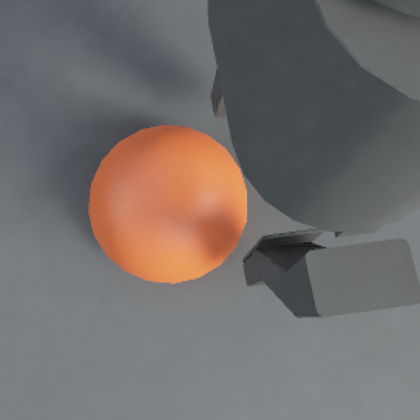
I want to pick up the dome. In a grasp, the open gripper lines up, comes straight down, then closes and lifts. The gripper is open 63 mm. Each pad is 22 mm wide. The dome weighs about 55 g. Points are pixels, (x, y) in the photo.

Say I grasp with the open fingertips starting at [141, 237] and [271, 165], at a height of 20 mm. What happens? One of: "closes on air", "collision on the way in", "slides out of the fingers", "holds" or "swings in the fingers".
collision on the way in
